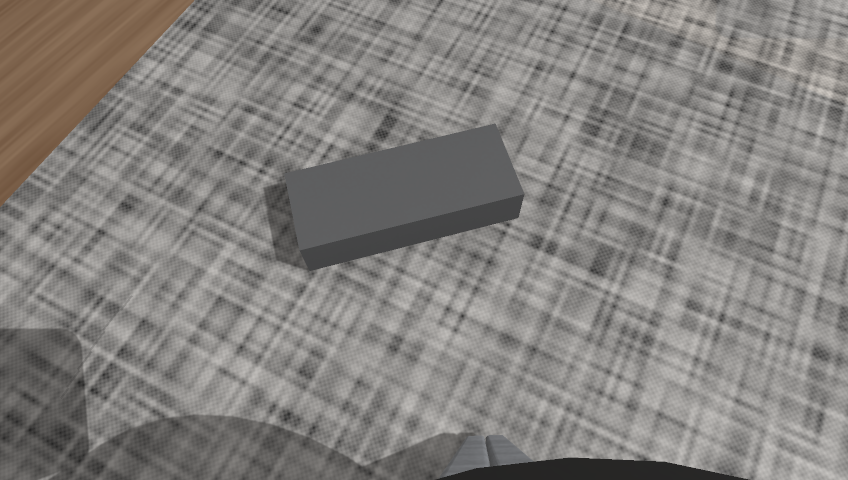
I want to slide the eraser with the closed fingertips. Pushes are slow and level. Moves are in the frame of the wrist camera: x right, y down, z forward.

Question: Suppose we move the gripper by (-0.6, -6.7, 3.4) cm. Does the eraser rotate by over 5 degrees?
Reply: Yes.

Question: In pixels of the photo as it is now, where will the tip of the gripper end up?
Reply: (447, 145)
